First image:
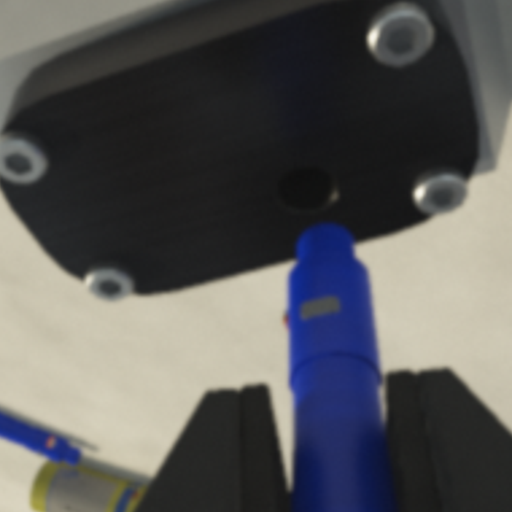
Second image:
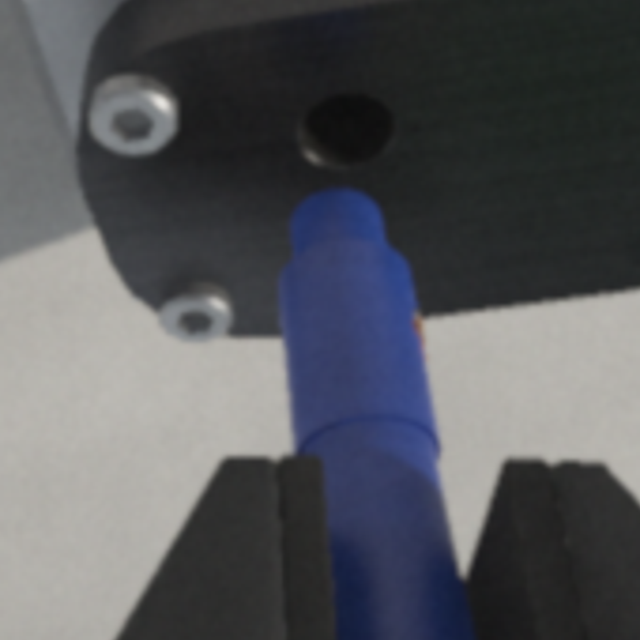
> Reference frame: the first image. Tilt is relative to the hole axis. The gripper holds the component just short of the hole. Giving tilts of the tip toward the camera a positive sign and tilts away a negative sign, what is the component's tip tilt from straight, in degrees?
-2°
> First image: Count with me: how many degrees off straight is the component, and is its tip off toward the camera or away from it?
2 degrees, away from the camera.
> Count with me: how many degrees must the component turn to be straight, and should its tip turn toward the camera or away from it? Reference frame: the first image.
2 degrees, toward the camera.
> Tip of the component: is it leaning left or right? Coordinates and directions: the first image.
Right.
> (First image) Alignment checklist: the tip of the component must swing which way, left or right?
left
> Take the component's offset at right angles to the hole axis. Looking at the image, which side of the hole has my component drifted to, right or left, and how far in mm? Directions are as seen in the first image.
Right, 1.5 mm
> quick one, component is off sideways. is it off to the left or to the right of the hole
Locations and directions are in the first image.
to the right
